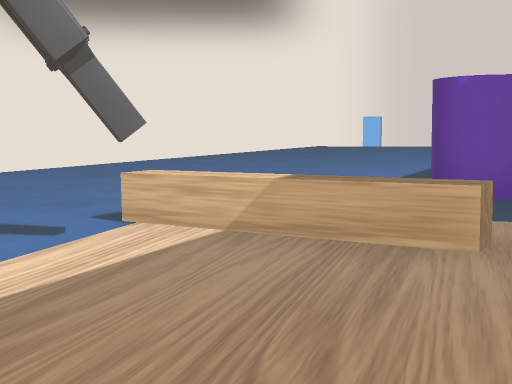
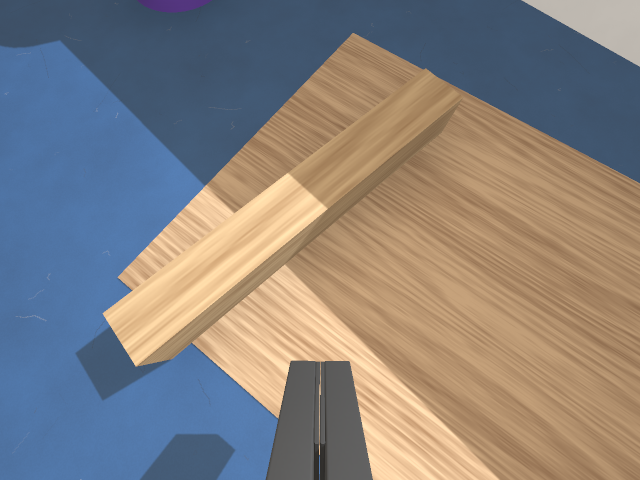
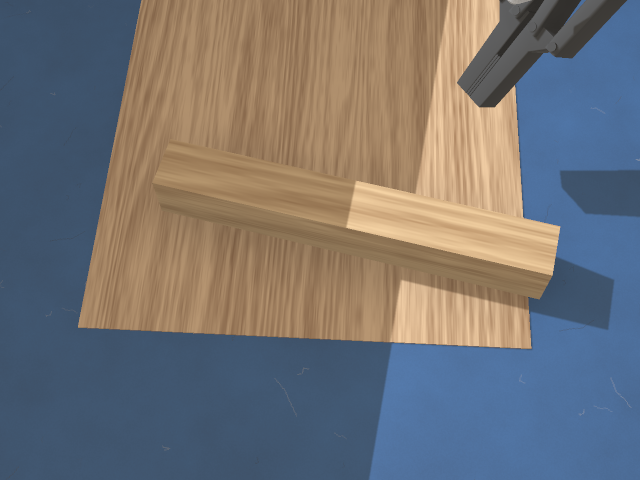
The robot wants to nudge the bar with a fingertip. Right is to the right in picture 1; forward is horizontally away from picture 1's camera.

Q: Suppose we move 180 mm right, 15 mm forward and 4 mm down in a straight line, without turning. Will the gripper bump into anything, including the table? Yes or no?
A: No
